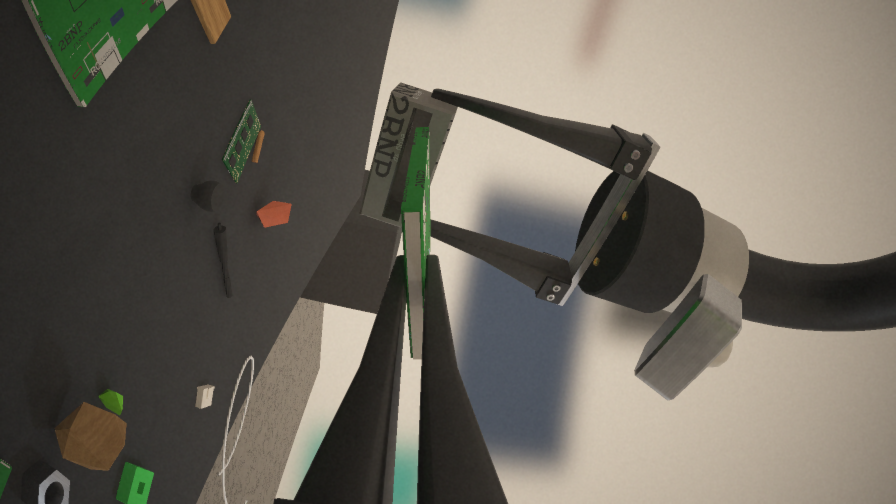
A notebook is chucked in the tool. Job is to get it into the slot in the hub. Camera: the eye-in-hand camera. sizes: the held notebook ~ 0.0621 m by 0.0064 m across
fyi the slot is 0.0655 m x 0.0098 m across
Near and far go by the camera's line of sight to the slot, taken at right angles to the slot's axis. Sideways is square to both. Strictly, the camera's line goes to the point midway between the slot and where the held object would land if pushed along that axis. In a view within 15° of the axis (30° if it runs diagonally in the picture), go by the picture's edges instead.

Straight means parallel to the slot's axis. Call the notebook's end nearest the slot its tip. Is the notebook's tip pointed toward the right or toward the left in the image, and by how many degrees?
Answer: Toward the left, 5°
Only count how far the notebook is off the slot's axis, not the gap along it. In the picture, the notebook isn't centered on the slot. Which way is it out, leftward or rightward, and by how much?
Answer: Rightward, 12.2 mm
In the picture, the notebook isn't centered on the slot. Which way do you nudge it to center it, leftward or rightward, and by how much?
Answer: Leftward, 12.2 mm
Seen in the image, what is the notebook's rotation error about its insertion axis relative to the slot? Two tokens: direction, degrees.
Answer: anticlockwise 18
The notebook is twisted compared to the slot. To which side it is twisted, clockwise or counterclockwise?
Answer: Counterclockwise
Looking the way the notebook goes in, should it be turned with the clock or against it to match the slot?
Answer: With it
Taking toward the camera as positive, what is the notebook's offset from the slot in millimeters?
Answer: -3.6 mm
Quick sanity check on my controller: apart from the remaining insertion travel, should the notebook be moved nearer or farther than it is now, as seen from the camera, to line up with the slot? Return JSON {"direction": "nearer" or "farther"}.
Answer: {"direction": "nearer"}
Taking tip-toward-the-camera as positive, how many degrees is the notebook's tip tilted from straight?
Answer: -6 degrees
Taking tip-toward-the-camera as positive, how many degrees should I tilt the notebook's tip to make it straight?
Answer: 6 degrees
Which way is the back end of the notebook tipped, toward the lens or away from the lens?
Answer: Toward the lens
